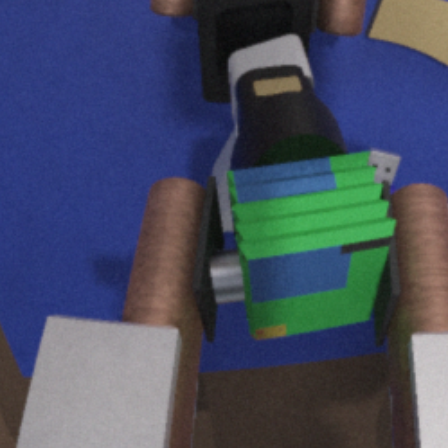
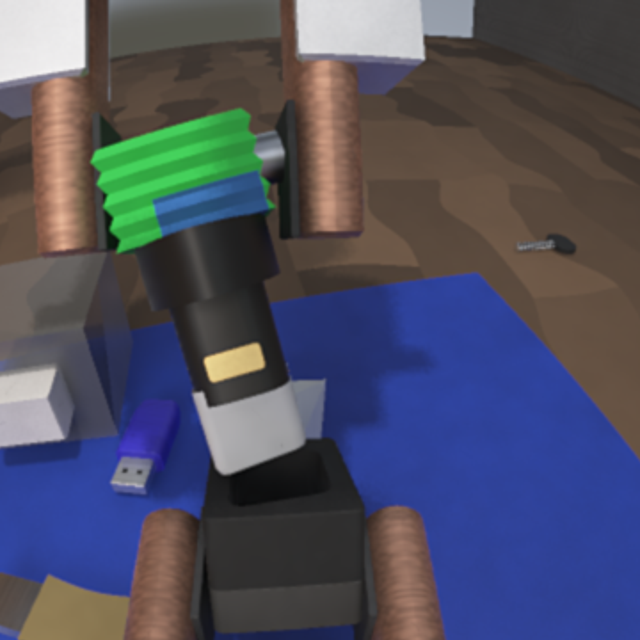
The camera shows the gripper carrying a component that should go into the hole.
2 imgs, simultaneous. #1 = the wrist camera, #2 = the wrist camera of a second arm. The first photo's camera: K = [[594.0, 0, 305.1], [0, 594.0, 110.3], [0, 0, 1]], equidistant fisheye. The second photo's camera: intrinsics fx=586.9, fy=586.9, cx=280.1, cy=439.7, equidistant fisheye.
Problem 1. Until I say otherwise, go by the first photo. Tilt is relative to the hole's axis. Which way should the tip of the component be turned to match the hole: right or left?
Right
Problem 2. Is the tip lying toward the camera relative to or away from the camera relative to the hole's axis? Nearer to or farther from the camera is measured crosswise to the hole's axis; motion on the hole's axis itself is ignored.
Away
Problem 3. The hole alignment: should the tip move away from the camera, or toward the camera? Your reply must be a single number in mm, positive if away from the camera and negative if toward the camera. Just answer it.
-6.2
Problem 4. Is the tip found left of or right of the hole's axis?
Right
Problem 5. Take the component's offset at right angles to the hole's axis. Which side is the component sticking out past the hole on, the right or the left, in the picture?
right
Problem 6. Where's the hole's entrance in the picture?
(253, 49)
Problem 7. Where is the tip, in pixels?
(264, 80)
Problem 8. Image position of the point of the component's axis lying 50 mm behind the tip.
(304, 247)
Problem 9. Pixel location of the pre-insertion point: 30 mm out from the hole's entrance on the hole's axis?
(242, 135)
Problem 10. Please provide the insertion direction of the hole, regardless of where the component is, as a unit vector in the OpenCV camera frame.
[0.01, -0.69, 0.72]
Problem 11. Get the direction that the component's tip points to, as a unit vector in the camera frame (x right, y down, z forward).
[-0.21, -0.69, 0.69]
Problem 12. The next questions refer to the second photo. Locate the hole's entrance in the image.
(278, 471)
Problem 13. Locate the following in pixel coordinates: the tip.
(260, 441)
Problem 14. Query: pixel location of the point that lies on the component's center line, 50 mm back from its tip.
(190, 199)
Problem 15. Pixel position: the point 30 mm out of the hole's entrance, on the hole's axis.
(271, 318)
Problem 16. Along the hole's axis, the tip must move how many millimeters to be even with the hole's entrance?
4.4 mm
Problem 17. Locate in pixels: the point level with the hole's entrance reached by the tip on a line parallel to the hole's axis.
(261, 461)
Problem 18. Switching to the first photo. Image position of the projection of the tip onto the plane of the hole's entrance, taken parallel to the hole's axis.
(265, 69)
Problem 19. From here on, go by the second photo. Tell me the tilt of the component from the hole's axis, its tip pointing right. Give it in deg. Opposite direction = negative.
13
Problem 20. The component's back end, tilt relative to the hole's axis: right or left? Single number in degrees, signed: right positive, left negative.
-13
